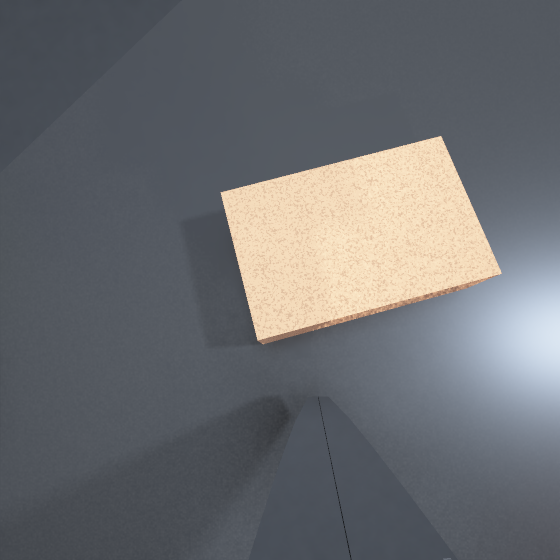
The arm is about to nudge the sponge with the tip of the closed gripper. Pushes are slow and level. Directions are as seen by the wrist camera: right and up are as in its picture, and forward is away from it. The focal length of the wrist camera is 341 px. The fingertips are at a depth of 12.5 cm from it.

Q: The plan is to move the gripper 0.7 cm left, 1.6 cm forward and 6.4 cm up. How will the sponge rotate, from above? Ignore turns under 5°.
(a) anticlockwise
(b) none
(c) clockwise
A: c
